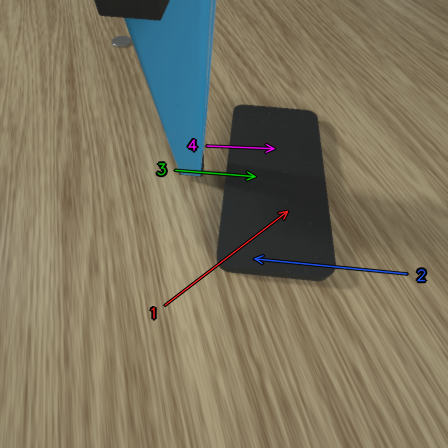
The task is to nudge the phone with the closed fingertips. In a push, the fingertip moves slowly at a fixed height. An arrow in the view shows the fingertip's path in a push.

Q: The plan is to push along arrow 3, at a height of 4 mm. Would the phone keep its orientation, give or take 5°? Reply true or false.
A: true

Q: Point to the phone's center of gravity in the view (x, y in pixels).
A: (274, 177)
